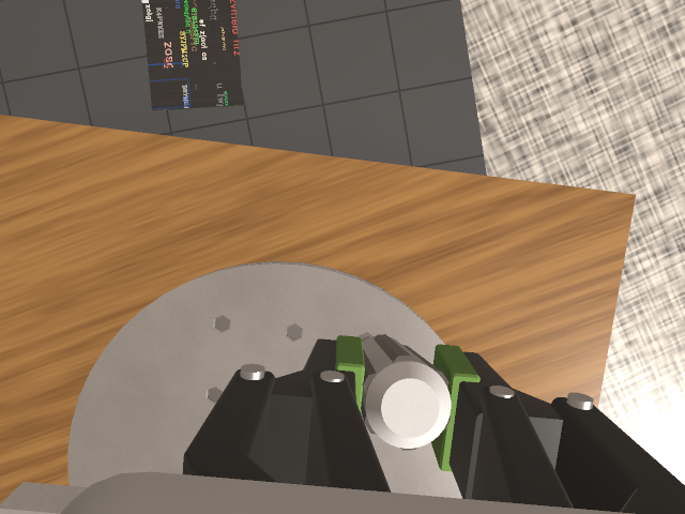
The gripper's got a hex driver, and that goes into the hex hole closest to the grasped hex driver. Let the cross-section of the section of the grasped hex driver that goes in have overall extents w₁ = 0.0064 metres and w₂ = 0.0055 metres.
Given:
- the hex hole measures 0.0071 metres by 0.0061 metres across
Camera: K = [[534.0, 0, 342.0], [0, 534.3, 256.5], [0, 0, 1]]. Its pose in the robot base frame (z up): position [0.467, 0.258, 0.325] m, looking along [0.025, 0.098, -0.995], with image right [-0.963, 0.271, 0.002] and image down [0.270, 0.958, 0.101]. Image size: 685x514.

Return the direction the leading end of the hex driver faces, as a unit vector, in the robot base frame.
[0.06, 0.15, -0.99]
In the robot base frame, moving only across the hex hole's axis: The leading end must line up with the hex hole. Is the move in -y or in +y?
+y
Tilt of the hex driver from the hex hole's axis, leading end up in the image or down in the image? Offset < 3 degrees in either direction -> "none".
down
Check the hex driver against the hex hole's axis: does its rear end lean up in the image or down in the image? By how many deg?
9 degrees up
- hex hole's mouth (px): (366, 341)
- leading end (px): (367, 343)
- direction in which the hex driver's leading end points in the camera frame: [-0.02, 0.06, 1.00]
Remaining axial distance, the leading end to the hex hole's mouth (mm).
Can't tell exactly when looking along the axis: probably 0 to 13 mm. A look from the side would help.
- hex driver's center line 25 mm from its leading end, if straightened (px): (370, 359)
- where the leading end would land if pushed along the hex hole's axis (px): (366, 339)
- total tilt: 9 degrees
